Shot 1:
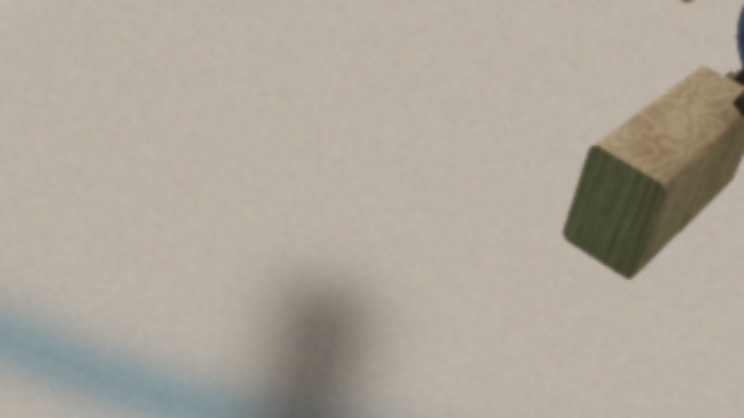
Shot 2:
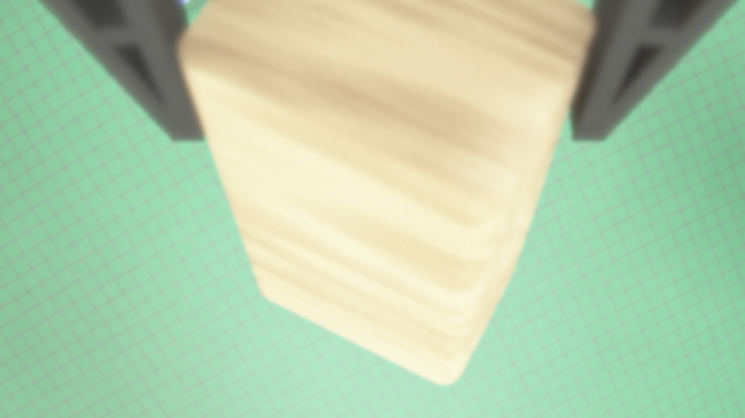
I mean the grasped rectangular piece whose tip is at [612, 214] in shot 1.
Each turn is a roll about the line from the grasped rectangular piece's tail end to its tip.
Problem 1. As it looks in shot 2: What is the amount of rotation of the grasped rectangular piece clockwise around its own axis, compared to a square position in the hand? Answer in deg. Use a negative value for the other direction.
27.4
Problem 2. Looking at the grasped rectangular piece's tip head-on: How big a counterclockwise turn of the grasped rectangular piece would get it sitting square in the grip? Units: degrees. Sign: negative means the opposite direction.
-27.4
